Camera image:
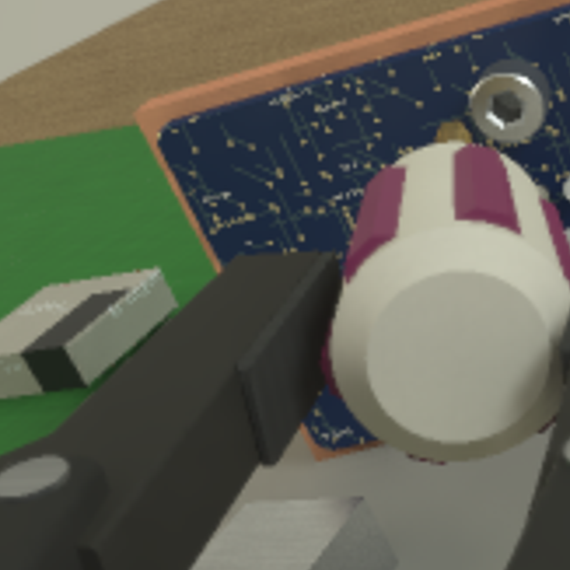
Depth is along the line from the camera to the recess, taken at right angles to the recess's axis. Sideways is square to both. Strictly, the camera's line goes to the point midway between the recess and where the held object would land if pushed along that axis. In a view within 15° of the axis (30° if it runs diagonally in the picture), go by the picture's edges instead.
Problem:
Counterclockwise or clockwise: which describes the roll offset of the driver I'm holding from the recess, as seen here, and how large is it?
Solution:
Clockwise, 12°.

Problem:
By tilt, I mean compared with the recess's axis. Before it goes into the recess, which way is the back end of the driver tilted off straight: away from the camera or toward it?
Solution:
The back end is tilted 18° toward the camera.

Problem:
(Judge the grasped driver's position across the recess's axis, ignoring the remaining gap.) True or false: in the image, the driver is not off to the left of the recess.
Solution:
False

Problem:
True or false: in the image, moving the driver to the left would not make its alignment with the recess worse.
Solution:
False

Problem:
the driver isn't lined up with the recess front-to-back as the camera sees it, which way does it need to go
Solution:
forward, toward the camera

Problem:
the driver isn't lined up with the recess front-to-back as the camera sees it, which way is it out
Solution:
back, away from the camera

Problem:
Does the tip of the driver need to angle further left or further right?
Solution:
Further right

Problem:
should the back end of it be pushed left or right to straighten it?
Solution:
left

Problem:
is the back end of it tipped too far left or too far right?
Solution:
right
